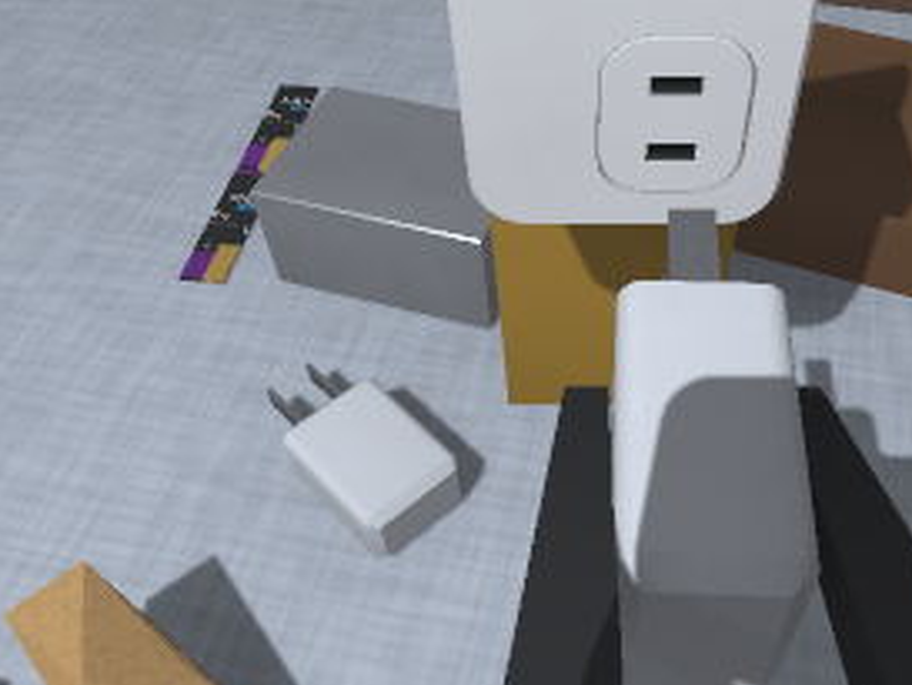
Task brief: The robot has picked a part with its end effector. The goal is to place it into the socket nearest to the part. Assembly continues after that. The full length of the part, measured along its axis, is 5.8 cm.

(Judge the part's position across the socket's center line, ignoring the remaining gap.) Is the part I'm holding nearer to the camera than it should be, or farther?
It's nearer than it should be.
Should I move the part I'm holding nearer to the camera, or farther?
I should move it farther.
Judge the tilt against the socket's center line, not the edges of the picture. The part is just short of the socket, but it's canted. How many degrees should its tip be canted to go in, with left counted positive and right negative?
+2°
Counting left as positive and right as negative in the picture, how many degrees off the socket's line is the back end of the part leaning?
2°
